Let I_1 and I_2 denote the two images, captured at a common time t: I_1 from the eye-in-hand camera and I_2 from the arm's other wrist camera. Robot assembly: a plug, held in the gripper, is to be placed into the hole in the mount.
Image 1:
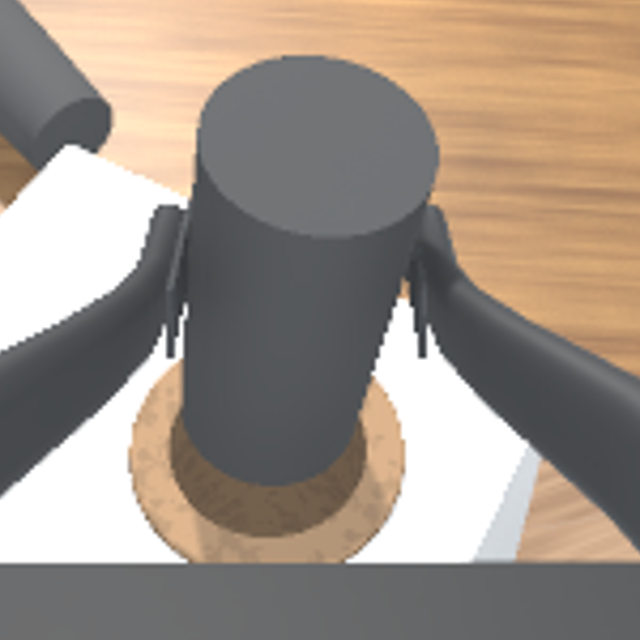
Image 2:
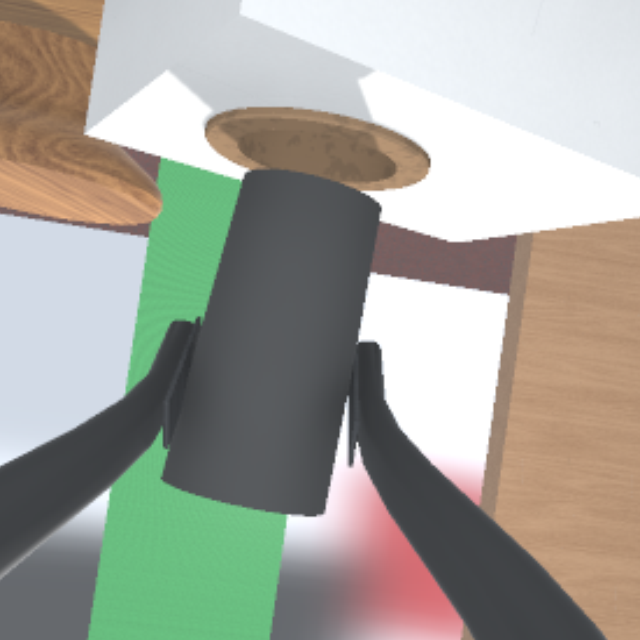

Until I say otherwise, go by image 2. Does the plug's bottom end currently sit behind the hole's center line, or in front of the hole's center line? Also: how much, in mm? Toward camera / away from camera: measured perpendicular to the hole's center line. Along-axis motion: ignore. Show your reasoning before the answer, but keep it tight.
Image 2: tip at x=313, y=193, hole at x=317, y=158
Image 1: tip at x=269, y=404, hole at x=268, y=444
Let g be the gap along the axis, d the offset away from image 2's camera, and s the offset to the right in image 2
s ≈ 0.1 mm
In image 2 it looks 5.1 mm out along the axis: 0.96 g + 0.28 d = 5.1
In image 1 it looks 4.4 mm out along the axis: 0.53 g + 0.85 d - 0.01 s = 4.4
Solving: g = 4.6 mm, d = 2.3 mm
Final answer: 2.3 mm behind

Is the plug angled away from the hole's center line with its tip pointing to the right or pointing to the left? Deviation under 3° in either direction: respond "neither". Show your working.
Tip at x=313, y=193
30 mm back along its center line: x=267, y=390
If it were straight, that would be at x=283, y=393
The difference has a component of 16.3 px to the left
At about 6.78 px/mm, that's 16.3 / 6.78 = 2.4 mm
Its tail end leans asin(2.4 / 30) = 5° that way, so its tip points to the right
Final answer: right
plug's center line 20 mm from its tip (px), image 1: x=288, y=300
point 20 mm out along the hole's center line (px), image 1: x=273, y=342
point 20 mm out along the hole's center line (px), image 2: x=297, y=293
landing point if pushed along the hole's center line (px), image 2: x=317, y=163
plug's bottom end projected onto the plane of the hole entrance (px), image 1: x=268, y=427

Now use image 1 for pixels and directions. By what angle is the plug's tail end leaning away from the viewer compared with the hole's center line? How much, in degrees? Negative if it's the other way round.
0
